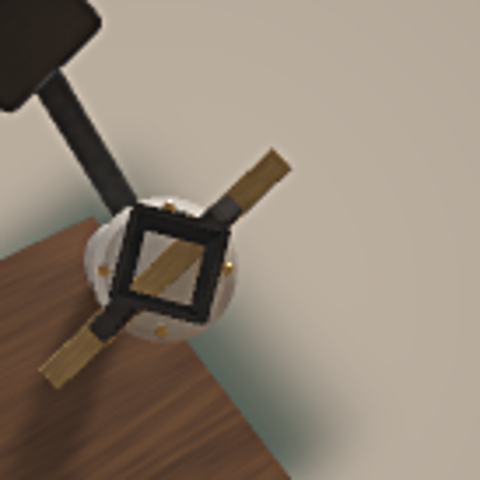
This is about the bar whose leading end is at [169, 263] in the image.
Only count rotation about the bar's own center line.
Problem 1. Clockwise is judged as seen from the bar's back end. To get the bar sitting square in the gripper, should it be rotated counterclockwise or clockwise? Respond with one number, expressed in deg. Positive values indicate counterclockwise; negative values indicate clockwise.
32
